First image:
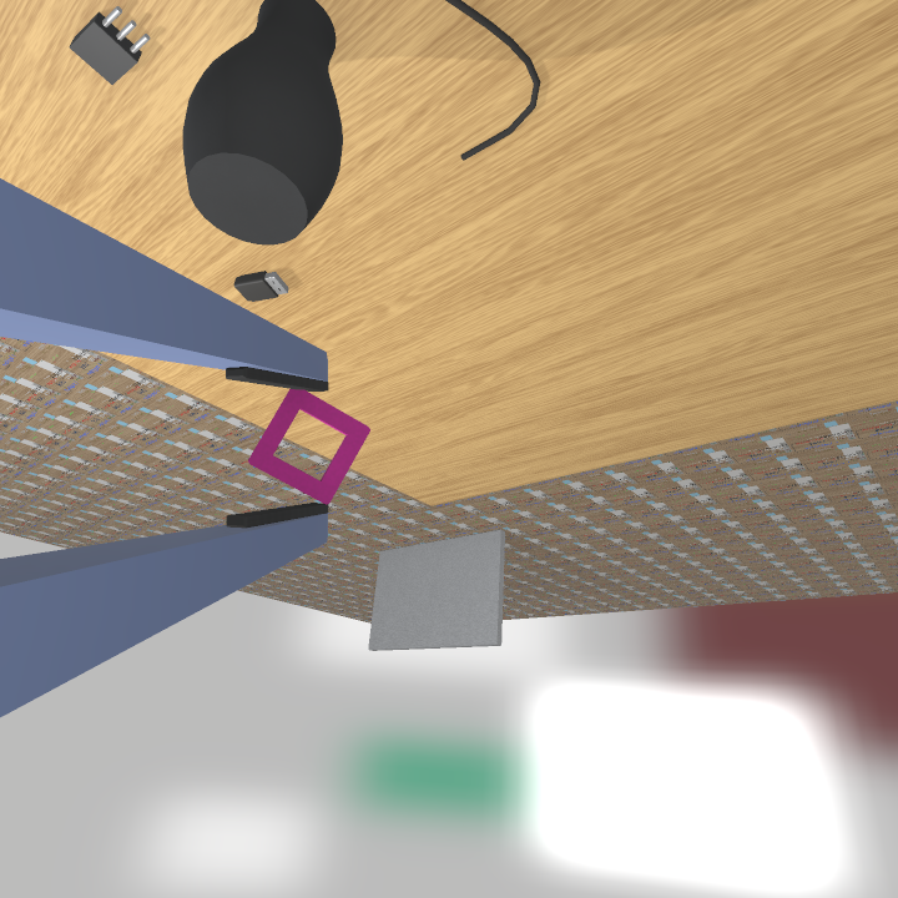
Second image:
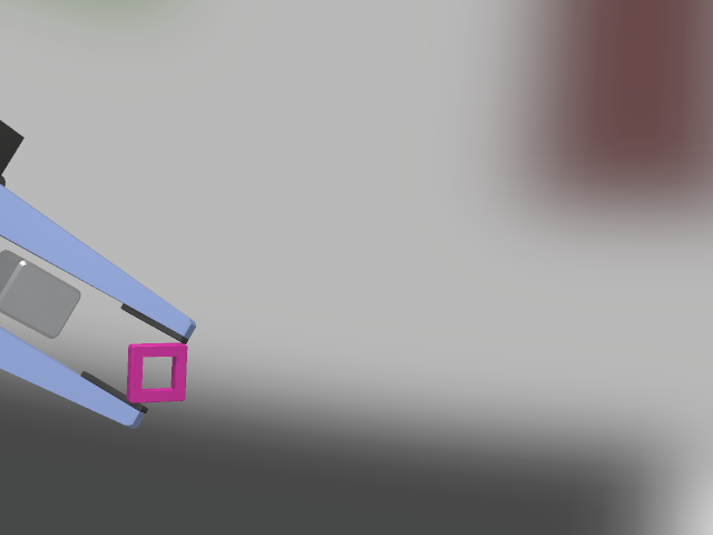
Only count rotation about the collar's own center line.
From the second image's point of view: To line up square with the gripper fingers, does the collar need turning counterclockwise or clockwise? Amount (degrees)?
Clockwise, 29°
